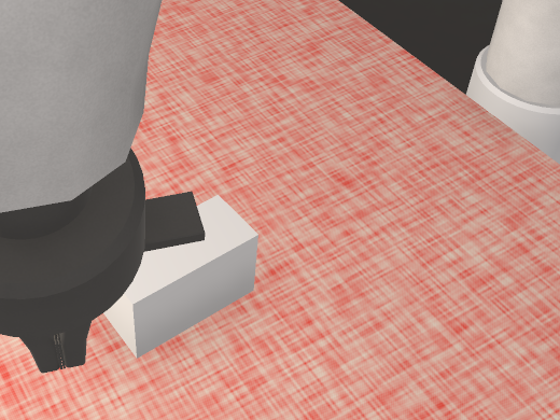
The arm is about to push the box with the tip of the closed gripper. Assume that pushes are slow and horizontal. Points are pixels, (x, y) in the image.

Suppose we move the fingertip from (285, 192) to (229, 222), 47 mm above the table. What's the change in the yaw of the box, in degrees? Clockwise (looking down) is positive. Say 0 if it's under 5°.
0
